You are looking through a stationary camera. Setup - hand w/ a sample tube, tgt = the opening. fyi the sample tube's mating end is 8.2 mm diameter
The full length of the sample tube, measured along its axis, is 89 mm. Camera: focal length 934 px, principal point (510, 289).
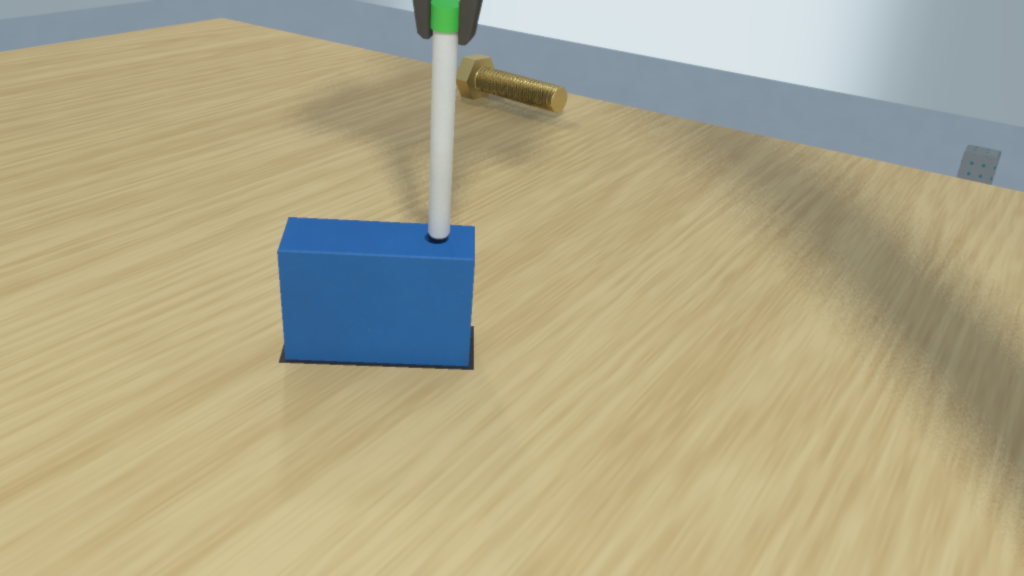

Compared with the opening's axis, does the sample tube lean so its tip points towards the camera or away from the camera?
Away

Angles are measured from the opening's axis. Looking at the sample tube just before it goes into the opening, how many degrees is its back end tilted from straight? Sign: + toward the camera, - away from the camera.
+3°
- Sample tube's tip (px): (438, 233)
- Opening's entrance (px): (436, 237)
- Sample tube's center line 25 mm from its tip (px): (440, 175)
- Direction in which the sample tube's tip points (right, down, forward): [-0.07, 0.79, 0.61]
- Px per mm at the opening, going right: 2.7
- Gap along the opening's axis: 2.1 mm
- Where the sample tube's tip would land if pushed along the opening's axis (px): (438, 237)
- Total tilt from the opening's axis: 3°
